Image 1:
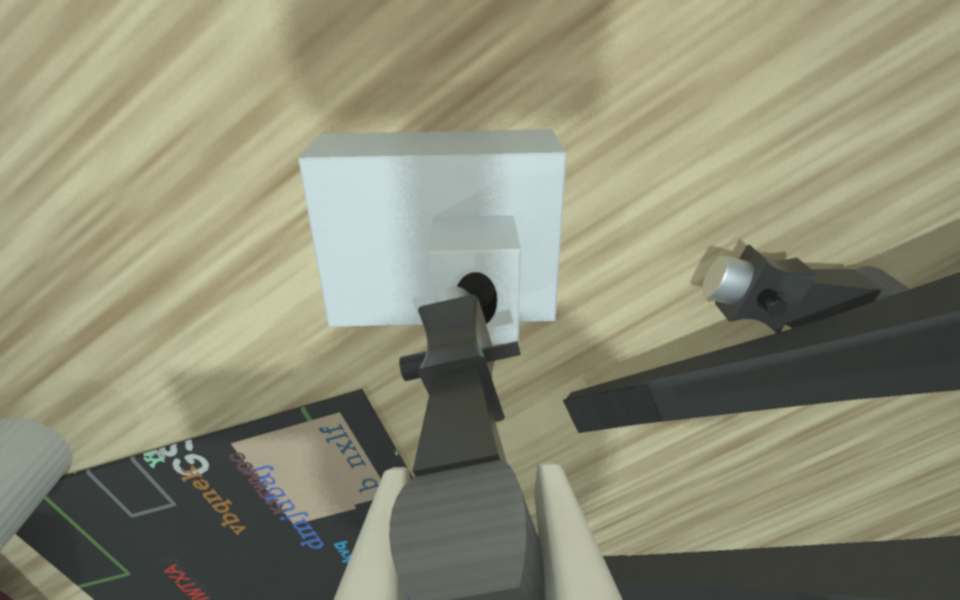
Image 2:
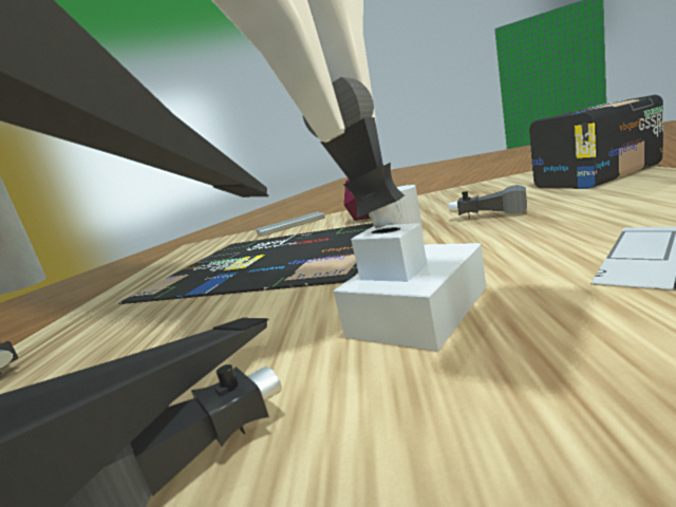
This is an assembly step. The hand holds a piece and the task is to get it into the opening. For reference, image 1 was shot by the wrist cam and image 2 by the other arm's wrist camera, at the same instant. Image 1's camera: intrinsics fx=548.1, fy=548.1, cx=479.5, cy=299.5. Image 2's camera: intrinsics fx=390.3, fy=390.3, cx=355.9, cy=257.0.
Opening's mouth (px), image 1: (475, 300)
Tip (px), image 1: (456, 308)
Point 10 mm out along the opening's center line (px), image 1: (477, 332)
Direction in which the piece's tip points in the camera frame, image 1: [-0.09, -0.68, 0.73]
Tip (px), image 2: (388, 223)
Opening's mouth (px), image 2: (385, 230)
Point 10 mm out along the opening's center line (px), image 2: (380, 202)
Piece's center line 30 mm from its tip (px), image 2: (353, 142)
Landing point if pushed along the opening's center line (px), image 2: (389, 227)
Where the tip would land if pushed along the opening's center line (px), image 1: (456, 302)

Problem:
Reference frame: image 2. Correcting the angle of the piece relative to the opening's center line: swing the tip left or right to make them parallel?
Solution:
Left

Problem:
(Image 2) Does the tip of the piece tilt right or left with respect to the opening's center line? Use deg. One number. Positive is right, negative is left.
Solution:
13

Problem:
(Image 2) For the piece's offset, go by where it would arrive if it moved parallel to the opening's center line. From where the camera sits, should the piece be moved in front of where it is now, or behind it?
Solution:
in front

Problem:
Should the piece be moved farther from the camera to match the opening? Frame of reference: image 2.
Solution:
No

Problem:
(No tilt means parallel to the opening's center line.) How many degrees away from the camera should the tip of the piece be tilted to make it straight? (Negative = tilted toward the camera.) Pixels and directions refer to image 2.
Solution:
4°

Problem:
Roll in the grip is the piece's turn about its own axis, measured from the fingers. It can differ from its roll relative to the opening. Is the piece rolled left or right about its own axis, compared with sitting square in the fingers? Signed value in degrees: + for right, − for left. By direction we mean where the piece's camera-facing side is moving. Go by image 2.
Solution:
12

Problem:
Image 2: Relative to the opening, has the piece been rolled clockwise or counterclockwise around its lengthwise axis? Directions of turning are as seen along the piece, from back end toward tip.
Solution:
Counterclockwise

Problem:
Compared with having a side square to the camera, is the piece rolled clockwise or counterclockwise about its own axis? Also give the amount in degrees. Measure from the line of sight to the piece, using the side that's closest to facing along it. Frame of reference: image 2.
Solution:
Clockwise, 22°

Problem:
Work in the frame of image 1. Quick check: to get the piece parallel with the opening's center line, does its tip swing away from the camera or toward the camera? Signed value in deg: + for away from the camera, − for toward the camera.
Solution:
13
